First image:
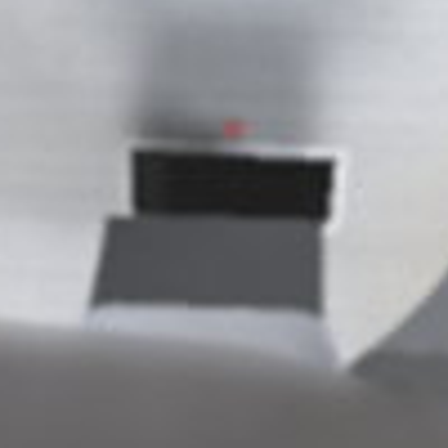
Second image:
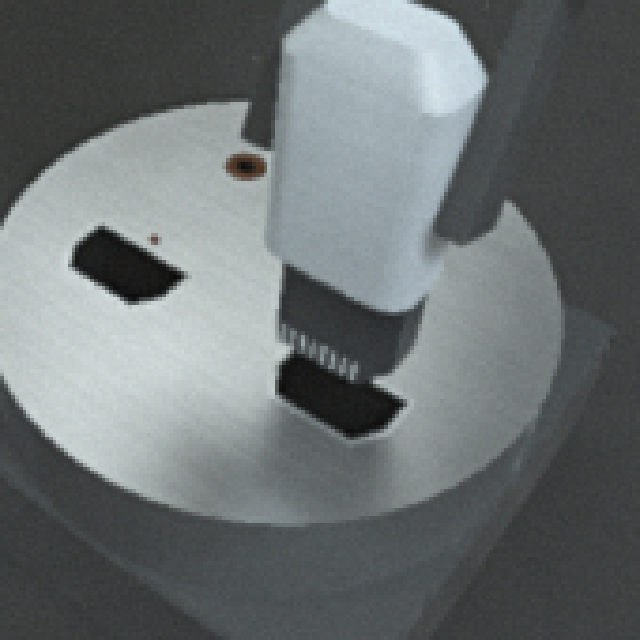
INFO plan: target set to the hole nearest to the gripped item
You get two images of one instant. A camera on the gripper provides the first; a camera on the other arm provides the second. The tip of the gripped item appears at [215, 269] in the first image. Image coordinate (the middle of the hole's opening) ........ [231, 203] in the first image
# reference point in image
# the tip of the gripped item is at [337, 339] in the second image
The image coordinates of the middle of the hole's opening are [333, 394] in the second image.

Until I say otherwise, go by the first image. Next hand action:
Swing the gripped item's back end 2° farther from the camera, pivoting on its leading end. Move the gripped item 0.001 m right. Then slide it straight in.

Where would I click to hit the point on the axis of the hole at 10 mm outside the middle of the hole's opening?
[227, 259]

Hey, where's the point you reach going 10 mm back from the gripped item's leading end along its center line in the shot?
[209, 329]

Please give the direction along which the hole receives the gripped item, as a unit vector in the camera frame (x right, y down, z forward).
[0.05, -0.63, 0.77]

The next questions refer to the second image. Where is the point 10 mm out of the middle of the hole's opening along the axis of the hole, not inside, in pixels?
[340, 353]

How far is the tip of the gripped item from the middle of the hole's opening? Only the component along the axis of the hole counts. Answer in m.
0.012 m

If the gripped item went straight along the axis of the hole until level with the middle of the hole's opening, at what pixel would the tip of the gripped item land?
[329, 390]

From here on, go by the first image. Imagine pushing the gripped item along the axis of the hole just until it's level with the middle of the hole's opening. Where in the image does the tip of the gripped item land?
[221, 200]
